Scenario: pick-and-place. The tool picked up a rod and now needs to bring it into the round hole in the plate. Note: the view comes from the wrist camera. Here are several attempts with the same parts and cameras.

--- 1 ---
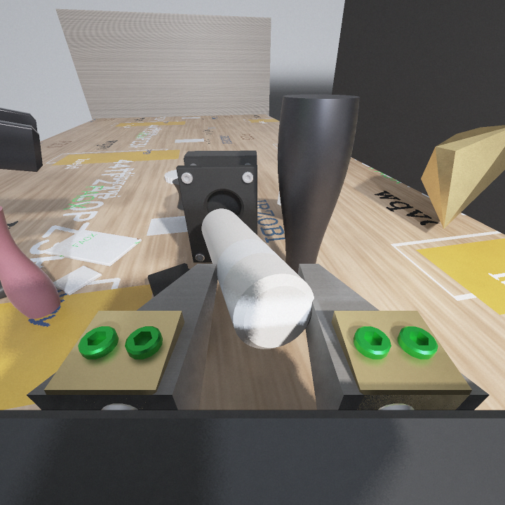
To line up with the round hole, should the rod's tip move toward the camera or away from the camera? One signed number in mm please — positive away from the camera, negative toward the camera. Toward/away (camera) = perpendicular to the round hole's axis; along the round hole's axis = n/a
0
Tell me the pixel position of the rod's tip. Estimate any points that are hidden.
(220, 227)
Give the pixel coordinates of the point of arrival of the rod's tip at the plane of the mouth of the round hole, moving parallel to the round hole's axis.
(224, 208)
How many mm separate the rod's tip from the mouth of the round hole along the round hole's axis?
24 mm

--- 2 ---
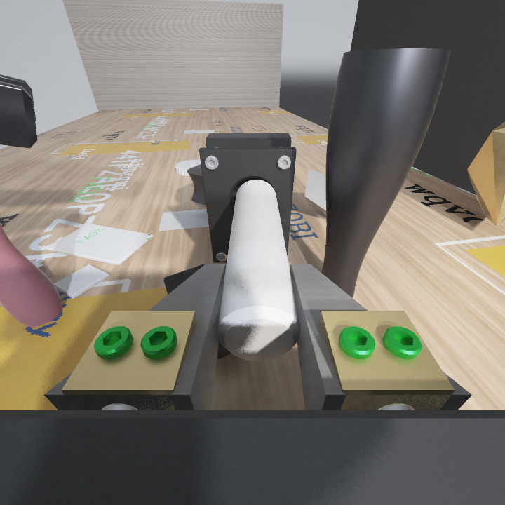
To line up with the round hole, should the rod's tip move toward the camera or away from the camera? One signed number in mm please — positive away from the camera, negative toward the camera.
1
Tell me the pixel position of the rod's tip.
(256, 197)
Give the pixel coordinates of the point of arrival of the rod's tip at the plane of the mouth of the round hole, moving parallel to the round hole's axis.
(256, 197)
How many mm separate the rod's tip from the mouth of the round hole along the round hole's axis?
0 mm

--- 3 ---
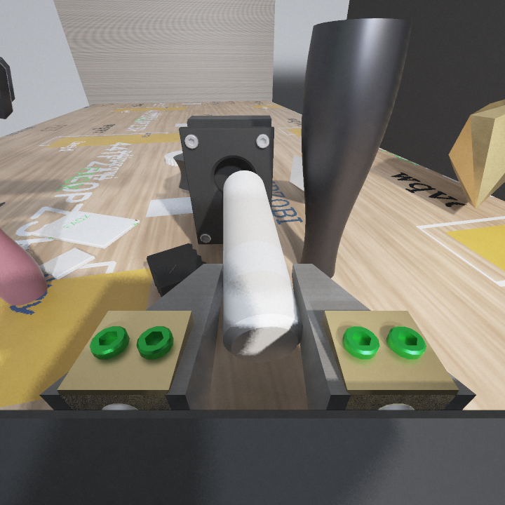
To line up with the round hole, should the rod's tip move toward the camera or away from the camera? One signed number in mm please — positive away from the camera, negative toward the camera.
-1
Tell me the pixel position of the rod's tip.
(243, 188)
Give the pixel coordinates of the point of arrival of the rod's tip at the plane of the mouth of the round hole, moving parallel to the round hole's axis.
(244, 182)
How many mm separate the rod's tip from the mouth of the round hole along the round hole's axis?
9 mm
